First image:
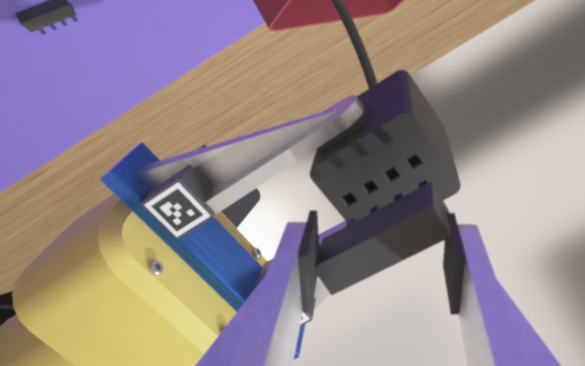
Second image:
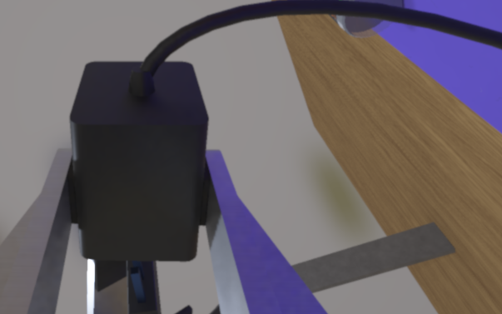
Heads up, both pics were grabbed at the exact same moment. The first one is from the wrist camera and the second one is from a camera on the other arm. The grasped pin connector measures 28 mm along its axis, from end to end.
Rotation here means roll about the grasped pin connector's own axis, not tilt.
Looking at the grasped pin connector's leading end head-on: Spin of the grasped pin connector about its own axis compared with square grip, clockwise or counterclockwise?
clockwise
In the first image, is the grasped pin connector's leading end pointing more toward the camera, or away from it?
away
